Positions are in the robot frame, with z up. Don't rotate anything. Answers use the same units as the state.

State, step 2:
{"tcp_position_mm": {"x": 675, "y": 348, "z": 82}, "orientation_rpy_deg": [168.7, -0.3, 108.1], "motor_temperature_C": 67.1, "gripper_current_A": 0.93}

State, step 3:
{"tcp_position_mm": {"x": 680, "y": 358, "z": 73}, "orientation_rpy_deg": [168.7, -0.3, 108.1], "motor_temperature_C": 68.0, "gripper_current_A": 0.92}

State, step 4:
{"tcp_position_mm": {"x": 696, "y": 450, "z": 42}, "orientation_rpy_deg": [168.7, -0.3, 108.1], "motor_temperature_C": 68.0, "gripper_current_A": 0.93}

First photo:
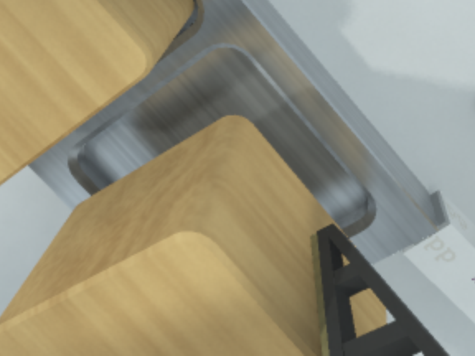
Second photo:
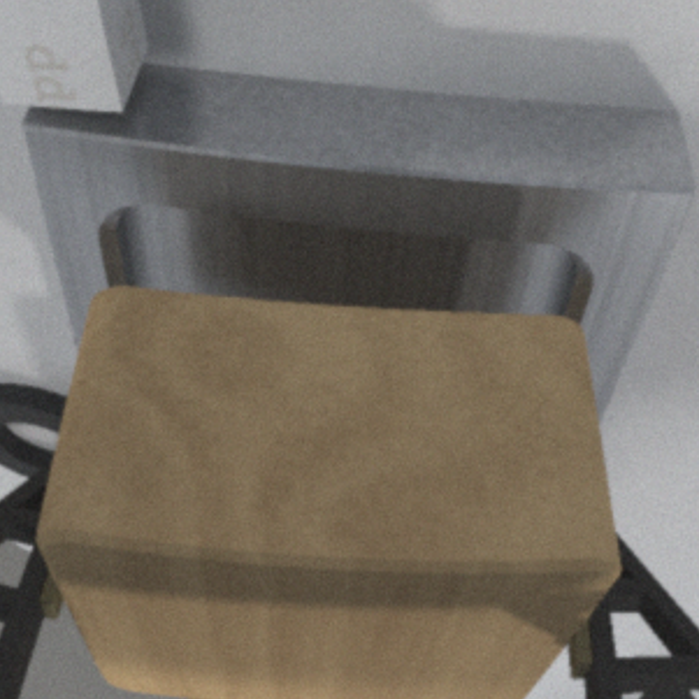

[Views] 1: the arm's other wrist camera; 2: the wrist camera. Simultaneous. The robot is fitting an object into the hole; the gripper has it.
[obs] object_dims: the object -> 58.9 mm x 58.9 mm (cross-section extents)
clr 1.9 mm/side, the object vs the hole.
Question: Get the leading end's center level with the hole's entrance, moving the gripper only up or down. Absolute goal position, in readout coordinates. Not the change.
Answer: {"x": 696, "y": 450, "z": 28}

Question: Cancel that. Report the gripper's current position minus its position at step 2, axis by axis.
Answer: {"x": 21, "y": 102, "z": -40}
